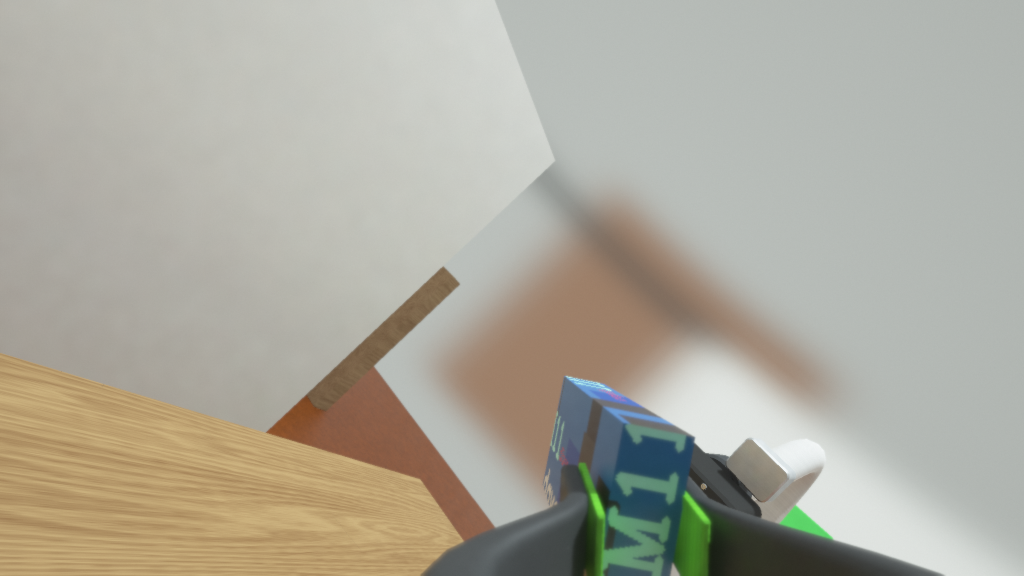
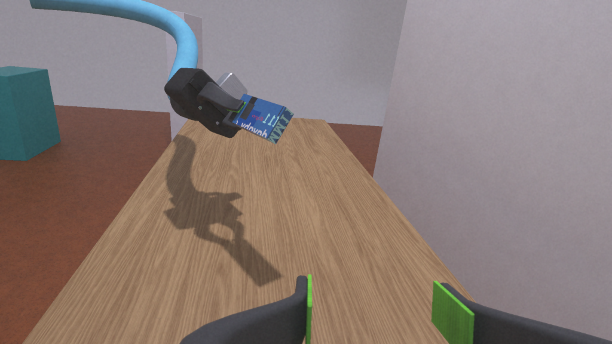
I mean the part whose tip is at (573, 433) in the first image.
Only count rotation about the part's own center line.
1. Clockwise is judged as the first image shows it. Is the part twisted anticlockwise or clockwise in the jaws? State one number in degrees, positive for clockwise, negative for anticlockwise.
9
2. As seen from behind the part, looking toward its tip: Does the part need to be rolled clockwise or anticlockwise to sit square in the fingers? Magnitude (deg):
anticlockwise, 9°
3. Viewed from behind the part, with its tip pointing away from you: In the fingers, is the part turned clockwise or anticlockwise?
clockwise
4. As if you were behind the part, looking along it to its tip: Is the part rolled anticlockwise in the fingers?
no
